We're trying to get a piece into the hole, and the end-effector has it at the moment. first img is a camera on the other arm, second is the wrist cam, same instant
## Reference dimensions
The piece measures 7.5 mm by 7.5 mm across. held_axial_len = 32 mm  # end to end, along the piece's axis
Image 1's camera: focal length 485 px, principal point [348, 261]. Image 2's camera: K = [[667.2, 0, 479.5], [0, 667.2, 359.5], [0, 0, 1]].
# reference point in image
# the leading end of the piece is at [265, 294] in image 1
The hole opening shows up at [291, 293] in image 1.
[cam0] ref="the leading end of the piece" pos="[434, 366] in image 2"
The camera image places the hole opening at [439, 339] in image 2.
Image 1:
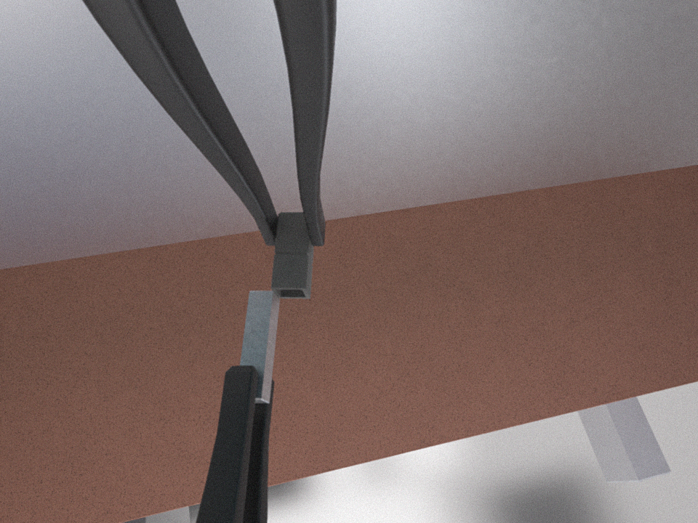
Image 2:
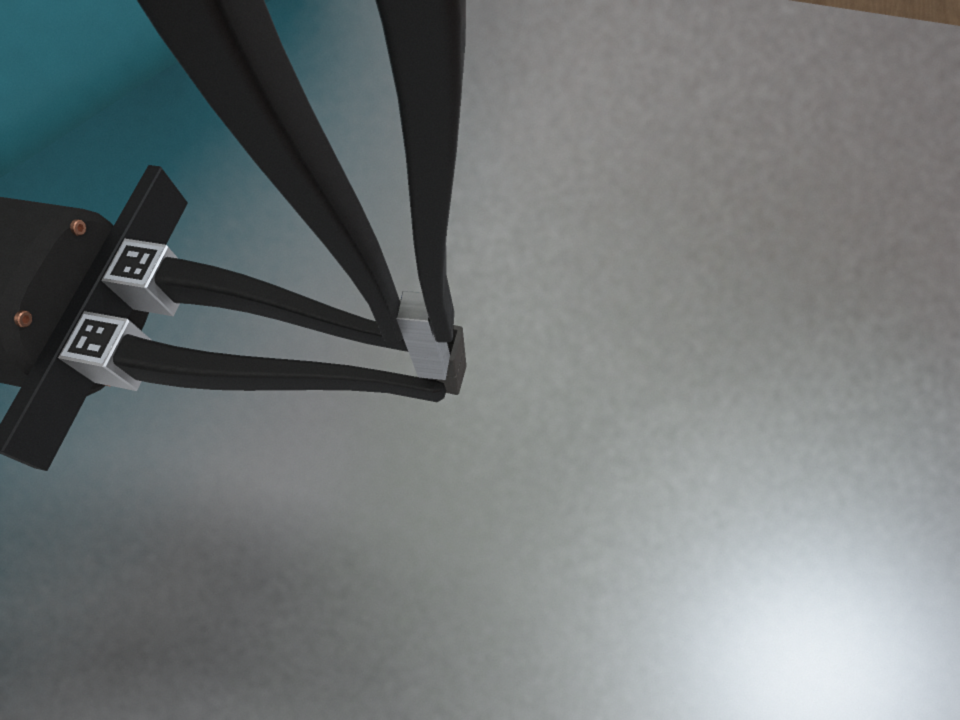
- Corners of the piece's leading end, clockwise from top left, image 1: [249, 290], [273, 290], [279, 298], [257, 299]
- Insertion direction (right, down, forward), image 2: [0.02, 0.43, 0.90]

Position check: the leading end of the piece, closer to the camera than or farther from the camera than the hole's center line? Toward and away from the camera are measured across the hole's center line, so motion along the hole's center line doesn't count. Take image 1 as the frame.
Farther

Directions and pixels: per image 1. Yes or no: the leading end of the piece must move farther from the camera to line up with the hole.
No
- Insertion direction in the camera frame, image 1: [0.04, -0.93, 0.36]
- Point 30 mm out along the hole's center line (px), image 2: [429, 281]

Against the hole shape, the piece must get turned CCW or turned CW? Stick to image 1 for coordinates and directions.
CW
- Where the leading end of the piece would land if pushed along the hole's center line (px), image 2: [434, 367]
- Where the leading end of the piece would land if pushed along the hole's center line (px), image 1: [265, 293]
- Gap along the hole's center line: 0.4 mm
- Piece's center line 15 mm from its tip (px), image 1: [259, 342]

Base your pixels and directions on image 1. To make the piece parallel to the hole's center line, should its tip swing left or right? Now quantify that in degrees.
1 degree left
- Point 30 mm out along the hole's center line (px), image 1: [282, 393]

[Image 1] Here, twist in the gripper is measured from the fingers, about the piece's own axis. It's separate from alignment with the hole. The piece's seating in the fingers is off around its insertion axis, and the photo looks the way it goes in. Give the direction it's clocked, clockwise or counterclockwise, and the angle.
clockwise, 6°

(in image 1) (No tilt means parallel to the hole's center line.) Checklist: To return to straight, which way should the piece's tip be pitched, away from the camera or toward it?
The tip should be pitched 3° toward the camera.

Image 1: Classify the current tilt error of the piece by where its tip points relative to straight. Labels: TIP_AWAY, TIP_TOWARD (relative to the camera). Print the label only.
TIP_AWAY

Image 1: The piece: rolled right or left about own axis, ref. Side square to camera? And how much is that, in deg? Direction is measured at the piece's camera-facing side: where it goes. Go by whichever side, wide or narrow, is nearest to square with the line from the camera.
20 degrees left
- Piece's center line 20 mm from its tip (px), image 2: [423, 331]

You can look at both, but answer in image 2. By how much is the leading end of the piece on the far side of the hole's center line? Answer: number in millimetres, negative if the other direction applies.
-7.8

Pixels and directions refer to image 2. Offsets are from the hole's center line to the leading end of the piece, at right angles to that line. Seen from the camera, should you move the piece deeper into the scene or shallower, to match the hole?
Deeper
